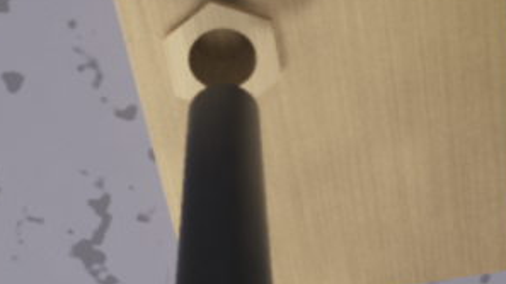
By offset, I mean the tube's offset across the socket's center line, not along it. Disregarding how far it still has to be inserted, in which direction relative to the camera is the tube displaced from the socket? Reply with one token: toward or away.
away
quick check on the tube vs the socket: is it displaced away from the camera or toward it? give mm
away from the camera, 2.5 mm
